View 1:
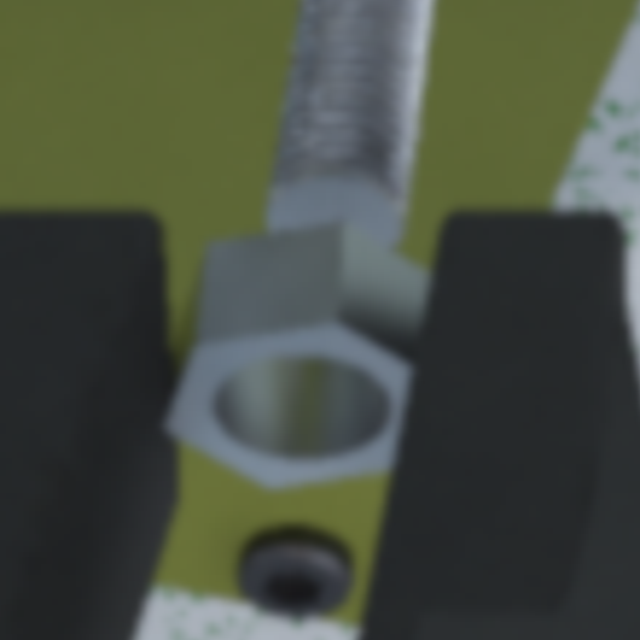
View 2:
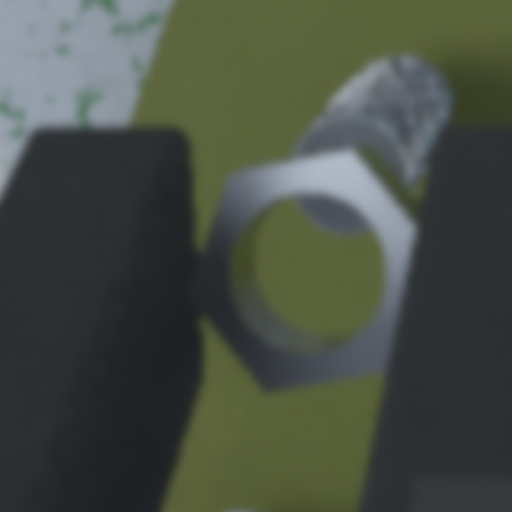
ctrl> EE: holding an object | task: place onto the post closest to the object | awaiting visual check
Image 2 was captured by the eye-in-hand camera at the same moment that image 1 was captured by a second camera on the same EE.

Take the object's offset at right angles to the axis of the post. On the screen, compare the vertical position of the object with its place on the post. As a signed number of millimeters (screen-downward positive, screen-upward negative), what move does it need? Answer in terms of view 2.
-2.7 mm

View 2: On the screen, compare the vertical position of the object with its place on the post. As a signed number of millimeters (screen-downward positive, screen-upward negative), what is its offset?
+2.7 mm

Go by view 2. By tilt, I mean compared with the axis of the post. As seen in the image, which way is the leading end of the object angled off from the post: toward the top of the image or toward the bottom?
bottom

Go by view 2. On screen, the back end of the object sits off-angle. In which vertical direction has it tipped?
Up

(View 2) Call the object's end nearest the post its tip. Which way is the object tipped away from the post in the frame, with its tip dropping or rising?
dropping
